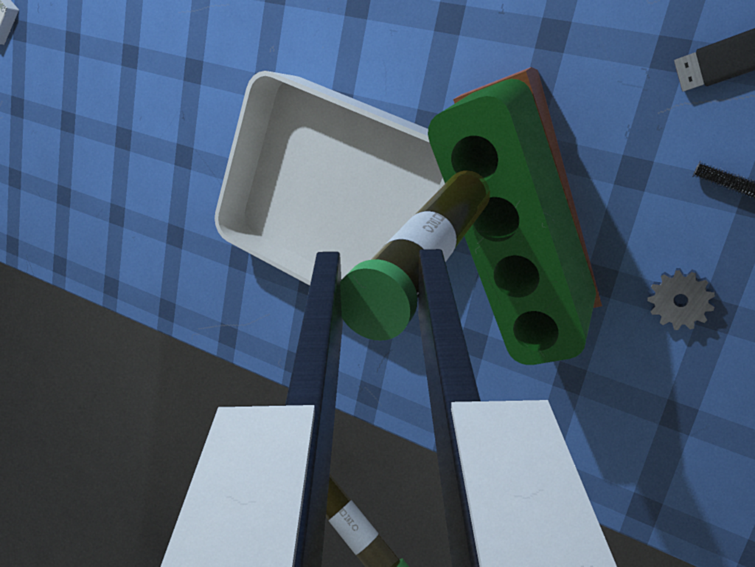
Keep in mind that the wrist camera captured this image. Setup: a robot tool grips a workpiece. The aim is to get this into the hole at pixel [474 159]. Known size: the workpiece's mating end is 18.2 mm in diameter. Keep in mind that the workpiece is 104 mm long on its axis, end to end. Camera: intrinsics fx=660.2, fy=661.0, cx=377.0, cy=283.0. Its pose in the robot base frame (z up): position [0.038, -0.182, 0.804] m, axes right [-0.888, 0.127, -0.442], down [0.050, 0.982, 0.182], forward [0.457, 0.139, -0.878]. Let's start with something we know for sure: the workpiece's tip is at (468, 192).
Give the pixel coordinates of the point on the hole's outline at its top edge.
(475, 135)
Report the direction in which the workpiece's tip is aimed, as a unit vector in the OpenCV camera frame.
[0.37, -0.41, 0.83]
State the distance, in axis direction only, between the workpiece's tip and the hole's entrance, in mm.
6.2 mm
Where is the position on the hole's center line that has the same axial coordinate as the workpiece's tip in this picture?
(470, 163)
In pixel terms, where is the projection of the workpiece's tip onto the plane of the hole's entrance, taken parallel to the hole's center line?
(472, 188)
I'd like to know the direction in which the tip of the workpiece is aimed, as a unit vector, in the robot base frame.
[0.04, -0.24, -0.97]
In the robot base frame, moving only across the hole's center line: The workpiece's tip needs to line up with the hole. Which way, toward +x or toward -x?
-x
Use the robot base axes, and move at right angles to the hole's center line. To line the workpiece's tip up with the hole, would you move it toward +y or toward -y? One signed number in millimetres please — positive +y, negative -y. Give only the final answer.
-11.2
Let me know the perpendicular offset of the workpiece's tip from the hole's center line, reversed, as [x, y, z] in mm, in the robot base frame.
[-3.1, -11.2, 2.4]
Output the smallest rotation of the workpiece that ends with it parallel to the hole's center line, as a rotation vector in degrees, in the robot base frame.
[1, 0, 0]
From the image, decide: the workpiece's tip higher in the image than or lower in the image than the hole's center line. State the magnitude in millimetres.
lower, 11.9 mm
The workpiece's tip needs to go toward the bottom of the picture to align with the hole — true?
no
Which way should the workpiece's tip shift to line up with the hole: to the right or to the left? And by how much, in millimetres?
right, 0.2 mm
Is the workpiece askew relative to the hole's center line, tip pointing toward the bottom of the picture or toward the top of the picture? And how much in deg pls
up, 1°
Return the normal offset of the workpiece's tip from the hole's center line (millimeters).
11.9 mm
